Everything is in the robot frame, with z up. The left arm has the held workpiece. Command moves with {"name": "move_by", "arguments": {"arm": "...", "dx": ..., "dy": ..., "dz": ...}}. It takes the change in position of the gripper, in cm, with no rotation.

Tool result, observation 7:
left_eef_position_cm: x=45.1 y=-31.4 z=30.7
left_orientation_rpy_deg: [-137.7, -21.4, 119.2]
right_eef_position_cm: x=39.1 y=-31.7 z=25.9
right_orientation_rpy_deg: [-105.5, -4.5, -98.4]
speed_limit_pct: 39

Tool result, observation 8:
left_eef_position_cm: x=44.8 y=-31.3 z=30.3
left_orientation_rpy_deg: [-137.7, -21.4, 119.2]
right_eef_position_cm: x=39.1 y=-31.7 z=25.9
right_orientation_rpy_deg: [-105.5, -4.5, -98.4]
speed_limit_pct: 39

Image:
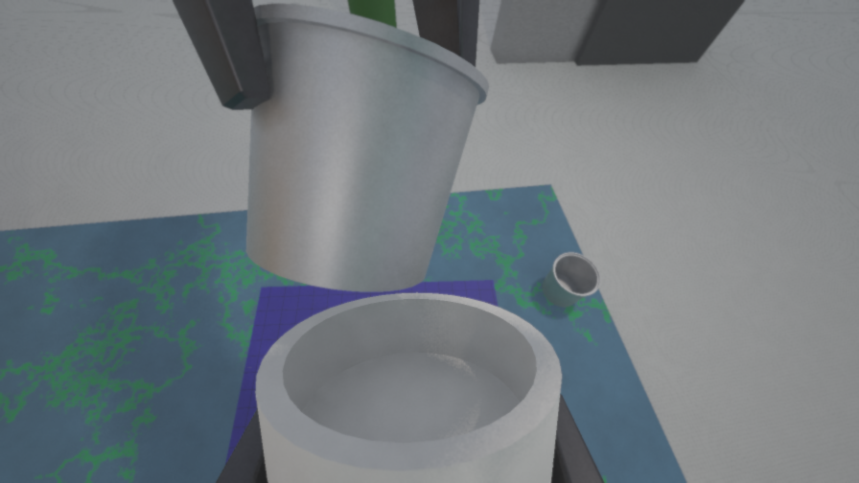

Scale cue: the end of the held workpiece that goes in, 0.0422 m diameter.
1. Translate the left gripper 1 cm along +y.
{"name": "move_by", "arguments": {"arm": "left", "dx": 0.0, "dy": 1.0, "dz": 0.0}}
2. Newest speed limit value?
39%
